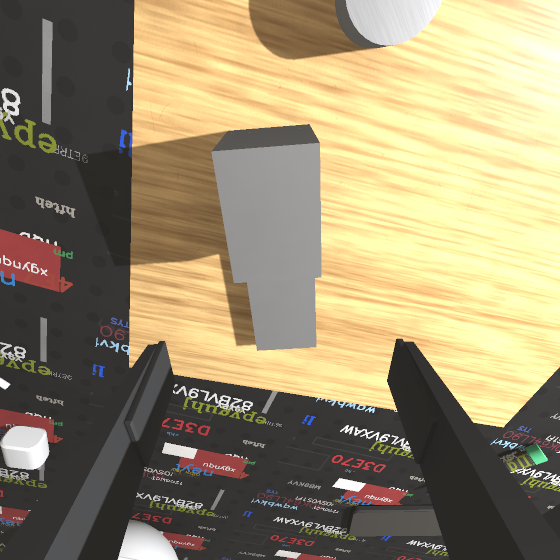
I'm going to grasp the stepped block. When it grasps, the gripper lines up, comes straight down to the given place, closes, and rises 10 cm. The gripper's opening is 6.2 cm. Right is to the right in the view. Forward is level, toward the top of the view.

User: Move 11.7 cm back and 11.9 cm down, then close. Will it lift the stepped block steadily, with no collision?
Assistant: No.

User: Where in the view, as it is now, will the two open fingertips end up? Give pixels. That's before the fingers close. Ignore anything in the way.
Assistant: (239, 359) and (321, 358)
